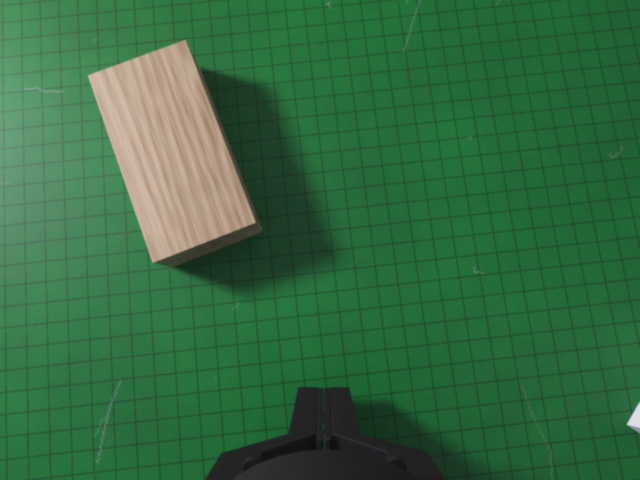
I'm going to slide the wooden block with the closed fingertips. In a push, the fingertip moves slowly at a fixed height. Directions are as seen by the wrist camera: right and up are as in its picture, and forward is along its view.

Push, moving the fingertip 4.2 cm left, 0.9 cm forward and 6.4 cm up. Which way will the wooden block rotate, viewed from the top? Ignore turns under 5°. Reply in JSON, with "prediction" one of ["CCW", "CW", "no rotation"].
{"prediction": "no rotation"}

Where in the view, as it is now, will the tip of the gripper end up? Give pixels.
[213, 222]
